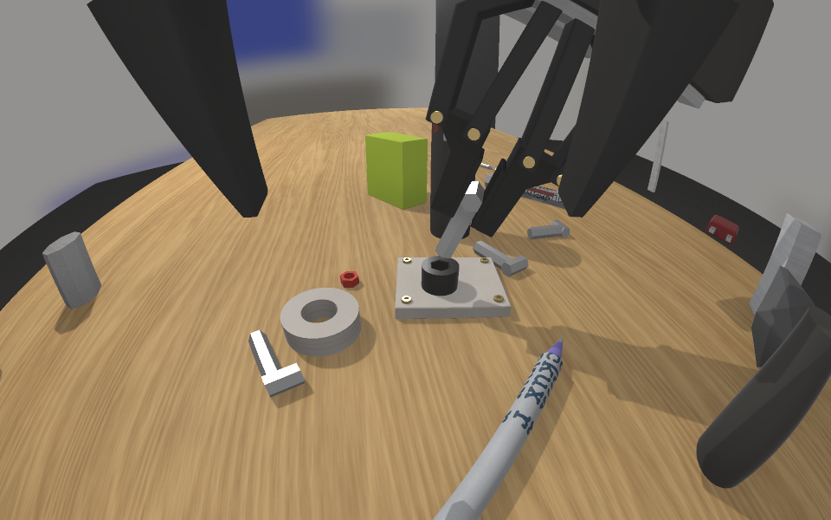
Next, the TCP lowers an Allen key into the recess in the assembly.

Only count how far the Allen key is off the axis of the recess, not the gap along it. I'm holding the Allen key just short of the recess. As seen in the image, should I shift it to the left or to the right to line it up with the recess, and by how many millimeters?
To the left, 1.0 mm
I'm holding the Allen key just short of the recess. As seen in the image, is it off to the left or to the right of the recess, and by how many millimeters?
To the right, 1.0 mm
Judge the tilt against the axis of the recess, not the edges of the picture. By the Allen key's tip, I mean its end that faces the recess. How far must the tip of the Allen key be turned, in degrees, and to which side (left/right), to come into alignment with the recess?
21 degrees, right
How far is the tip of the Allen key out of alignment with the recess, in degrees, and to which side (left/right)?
21 degrees, left
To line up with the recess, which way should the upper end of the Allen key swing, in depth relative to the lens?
Away from the lens
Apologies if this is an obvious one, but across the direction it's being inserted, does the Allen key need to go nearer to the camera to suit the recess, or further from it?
further
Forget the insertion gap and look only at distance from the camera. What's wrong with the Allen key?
Too close to the camera.
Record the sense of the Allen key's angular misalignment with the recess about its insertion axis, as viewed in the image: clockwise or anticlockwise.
clockwise
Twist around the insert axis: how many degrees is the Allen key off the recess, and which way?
14°, clockwise
